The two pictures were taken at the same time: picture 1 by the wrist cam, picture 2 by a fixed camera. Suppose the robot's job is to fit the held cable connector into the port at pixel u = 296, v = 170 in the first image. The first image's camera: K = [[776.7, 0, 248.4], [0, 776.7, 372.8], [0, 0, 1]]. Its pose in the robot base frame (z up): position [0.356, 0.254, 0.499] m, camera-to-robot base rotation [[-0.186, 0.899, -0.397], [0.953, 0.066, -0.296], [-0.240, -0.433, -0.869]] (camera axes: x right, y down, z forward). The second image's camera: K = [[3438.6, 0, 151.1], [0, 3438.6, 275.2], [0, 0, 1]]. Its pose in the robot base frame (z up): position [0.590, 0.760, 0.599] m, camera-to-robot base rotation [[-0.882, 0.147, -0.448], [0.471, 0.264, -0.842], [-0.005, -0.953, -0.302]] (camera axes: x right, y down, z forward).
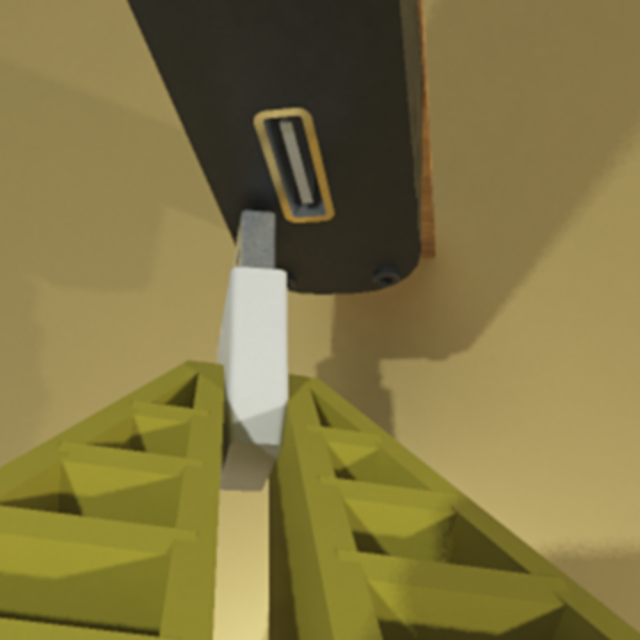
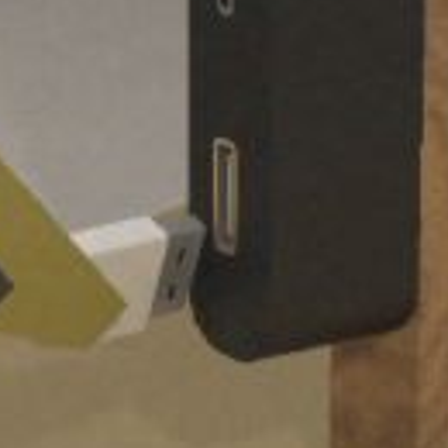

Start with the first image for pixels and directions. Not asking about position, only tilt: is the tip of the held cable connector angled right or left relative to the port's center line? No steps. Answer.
Left

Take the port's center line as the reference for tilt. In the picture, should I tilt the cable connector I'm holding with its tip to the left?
No

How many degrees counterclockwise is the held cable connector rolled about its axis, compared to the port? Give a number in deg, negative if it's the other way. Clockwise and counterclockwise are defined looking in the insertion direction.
-21

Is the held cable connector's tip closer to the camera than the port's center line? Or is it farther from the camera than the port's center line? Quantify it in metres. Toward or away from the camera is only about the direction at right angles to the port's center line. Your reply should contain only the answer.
Farther, 0.0172 m

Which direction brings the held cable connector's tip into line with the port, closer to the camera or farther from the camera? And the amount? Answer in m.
Closer, 0.0172 m

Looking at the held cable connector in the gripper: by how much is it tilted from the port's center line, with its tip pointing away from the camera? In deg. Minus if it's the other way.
1
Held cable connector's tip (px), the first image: (250, 250)
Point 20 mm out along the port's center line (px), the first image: (284, 302)
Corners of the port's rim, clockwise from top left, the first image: (261, 118), (301, 114), (326, 215), (292, 217)
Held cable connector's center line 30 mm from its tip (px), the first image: (248, 437)
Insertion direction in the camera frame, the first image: [0.10, -0.90, 0.42]
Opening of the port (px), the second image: (225, 196)
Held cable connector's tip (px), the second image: (188, 262)
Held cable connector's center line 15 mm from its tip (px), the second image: (125, 278)
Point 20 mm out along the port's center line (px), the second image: (134, 213)
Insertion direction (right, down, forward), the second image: [0.84, -0.17, 0.52]
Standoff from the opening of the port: 0.0016 m
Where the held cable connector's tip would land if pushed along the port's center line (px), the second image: (195, 261)
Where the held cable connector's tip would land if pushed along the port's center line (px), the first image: (251, 241)
